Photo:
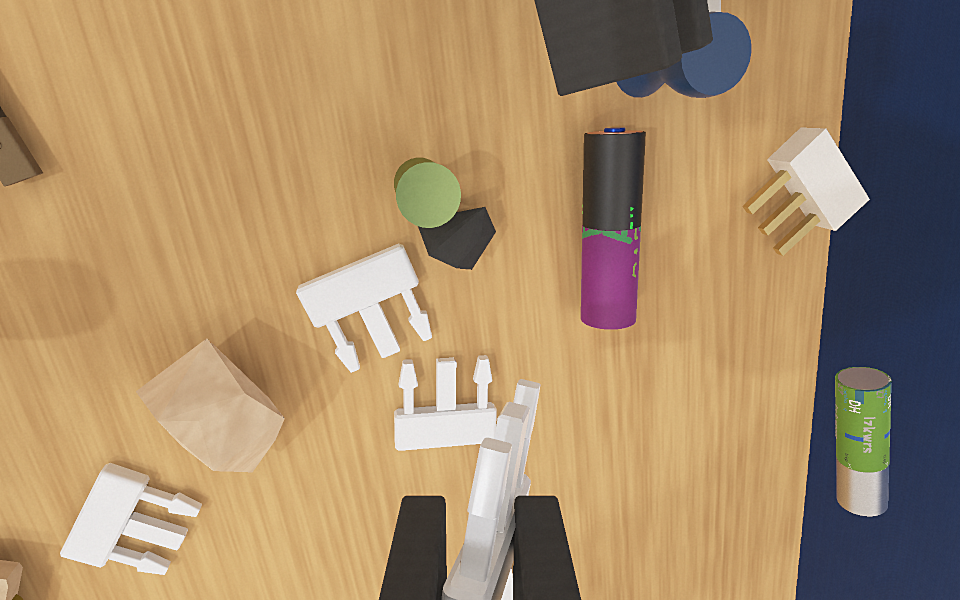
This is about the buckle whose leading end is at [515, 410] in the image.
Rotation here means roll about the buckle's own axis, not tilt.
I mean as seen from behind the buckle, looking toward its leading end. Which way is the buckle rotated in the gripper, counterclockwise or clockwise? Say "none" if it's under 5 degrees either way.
Counterclockwise

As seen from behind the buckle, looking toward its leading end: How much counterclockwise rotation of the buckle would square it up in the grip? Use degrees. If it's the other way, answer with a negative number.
-14

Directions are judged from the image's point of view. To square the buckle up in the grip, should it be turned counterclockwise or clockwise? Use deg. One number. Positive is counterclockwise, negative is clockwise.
14
